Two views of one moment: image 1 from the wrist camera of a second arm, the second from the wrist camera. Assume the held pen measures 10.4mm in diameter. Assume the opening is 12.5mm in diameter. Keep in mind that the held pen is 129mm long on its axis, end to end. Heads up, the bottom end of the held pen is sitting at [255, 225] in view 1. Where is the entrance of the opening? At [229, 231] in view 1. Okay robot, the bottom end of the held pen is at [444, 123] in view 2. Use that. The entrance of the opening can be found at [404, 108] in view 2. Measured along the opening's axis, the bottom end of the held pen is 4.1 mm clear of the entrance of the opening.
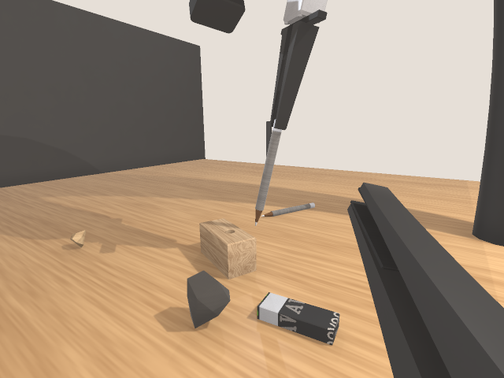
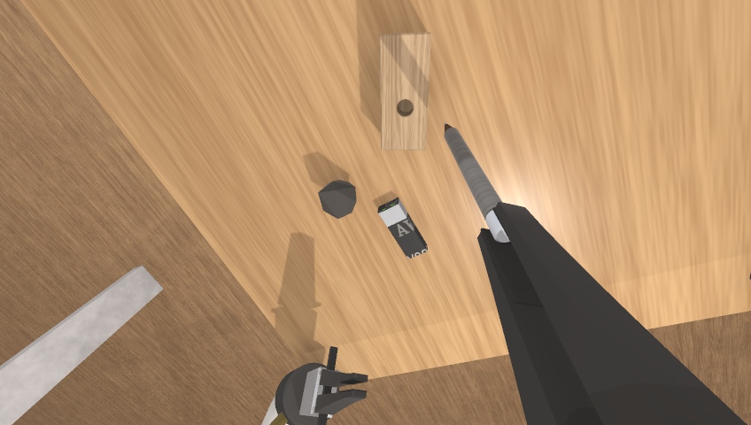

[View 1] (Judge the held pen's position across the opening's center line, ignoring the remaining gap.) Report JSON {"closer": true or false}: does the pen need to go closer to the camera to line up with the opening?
{"closer": true}
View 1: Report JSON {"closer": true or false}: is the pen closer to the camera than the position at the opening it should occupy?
{"closer": false}
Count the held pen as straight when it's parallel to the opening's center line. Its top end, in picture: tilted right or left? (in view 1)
right
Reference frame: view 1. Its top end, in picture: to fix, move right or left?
left
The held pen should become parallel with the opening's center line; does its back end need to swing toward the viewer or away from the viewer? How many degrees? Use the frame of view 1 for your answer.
5 deg away
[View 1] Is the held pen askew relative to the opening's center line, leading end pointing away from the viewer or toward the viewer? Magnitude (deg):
5 deg away
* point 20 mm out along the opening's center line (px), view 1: [229, 215]
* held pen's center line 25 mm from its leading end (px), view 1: [259, 207]
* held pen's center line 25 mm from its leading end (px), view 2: [452, 136]
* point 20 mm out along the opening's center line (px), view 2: [403, 112]
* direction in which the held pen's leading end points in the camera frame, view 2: [-0.01, -0.60, 0.80]
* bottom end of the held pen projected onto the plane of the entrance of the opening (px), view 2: [444, 122]
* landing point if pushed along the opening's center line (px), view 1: [255, 229]
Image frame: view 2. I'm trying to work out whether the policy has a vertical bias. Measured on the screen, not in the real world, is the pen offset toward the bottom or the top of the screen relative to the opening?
Bottom
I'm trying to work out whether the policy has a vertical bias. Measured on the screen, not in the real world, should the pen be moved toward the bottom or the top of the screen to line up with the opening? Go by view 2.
Top
